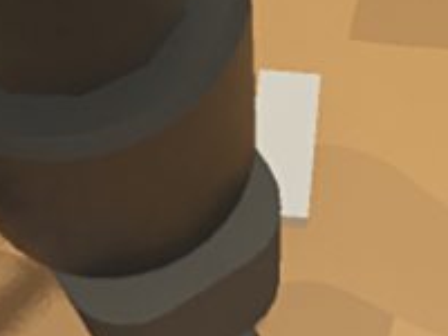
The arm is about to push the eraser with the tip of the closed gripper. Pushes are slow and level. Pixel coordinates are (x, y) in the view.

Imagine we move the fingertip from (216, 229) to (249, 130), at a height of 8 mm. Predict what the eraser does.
It slides along with almost no turn.
